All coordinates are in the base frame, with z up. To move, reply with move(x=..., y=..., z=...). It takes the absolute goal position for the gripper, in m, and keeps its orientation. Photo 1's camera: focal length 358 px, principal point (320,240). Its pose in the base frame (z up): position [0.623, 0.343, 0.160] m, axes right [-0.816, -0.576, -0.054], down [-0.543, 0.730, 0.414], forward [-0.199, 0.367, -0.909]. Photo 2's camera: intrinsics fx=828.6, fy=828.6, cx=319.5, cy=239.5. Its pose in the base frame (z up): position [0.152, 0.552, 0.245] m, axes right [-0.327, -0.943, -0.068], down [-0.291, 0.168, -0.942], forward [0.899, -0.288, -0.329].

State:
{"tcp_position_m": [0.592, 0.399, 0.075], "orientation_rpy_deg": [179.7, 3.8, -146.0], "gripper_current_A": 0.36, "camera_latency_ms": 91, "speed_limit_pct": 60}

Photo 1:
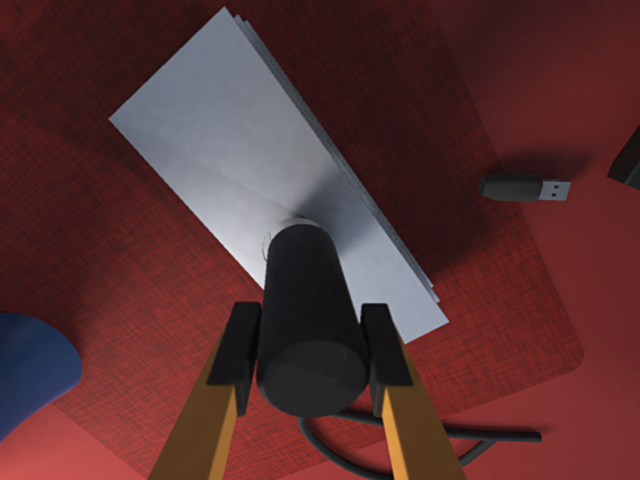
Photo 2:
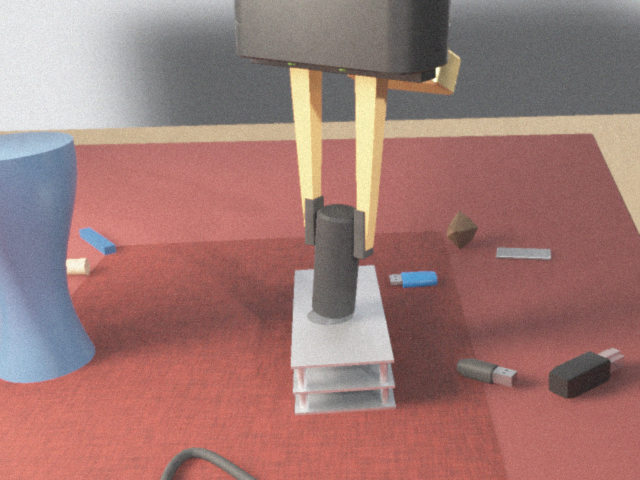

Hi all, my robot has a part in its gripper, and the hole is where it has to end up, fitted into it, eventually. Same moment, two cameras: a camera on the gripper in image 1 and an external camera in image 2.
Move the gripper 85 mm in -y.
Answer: move(x=0.592, y=0.314, z=0.075)
